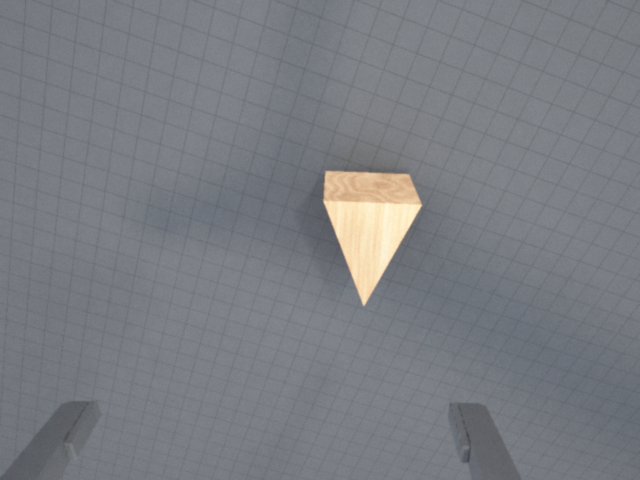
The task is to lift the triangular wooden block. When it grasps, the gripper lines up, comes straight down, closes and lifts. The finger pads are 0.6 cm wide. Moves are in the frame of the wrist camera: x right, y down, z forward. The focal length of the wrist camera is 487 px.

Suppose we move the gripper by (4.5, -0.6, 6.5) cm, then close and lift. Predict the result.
The fingers miss it, and close on air.

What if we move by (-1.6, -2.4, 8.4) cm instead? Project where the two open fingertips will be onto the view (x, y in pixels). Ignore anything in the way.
(150, 287) and (361, 286)

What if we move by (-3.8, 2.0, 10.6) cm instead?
(120, 374) and (310, 375)

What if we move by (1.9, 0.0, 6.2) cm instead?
(217, 353) and (454, 353)

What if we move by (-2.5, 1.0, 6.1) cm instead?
(106, 378) and (342, 378)

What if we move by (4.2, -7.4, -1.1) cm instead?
(251, 122) and (636, 116)

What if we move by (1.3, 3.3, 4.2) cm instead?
(191, 458) and (454, 461)

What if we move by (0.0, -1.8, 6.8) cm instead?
(175, 306) and (403, 306)
